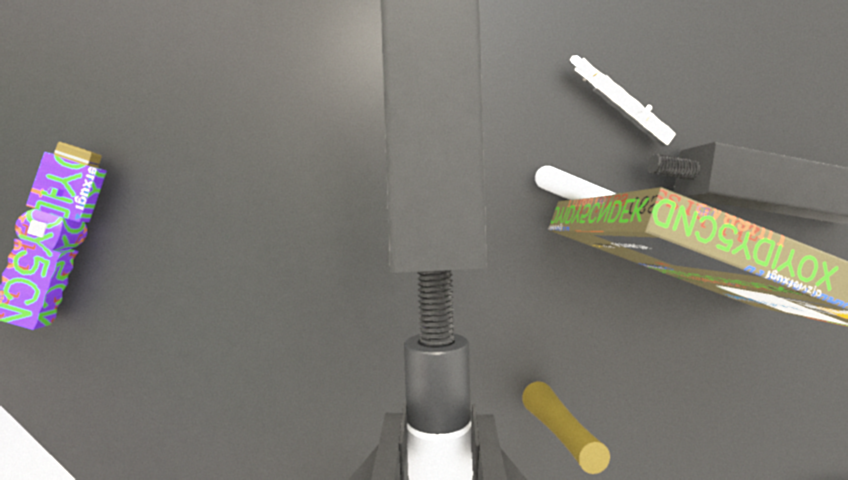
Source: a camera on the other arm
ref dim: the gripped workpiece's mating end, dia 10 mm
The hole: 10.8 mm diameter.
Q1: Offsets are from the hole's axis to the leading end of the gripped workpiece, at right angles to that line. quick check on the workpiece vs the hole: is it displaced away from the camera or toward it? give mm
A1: toward the camera, 2.1 mm

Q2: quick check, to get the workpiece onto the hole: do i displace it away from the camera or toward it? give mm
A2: away from the camera, 2.1 mm

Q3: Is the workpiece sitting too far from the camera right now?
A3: No
